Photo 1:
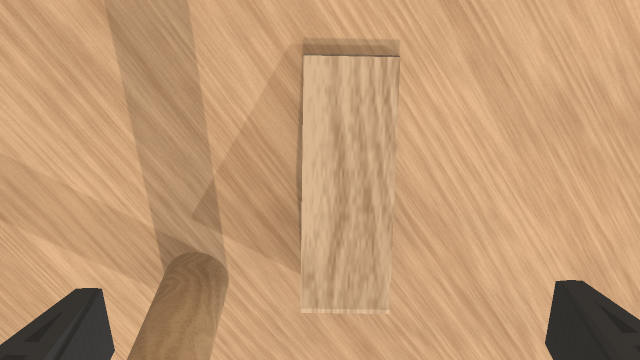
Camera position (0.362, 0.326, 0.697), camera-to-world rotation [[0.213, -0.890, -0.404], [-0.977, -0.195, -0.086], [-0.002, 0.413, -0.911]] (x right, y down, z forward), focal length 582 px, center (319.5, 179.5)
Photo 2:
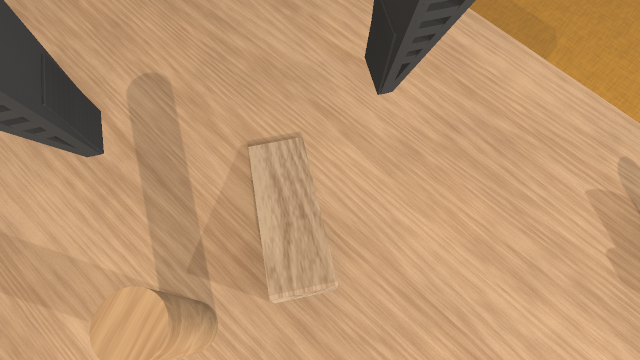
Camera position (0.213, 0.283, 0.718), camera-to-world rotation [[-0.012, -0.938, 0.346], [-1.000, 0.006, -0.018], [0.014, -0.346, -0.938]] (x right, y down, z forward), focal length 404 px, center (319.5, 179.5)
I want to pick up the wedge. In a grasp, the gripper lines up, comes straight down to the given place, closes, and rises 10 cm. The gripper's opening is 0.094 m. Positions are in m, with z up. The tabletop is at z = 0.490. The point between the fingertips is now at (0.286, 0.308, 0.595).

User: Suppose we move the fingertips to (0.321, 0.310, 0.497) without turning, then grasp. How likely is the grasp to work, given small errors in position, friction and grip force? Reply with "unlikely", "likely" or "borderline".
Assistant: unlikely

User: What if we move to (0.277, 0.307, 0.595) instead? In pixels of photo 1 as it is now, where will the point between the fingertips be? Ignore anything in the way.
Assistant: (324, 351)

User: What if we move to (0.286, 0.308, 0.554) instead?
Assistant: (326, 223)

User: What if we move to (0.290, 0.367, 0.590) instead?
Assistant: (56, 237)

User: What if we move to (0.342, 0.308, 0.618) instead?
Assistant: (418, 97)
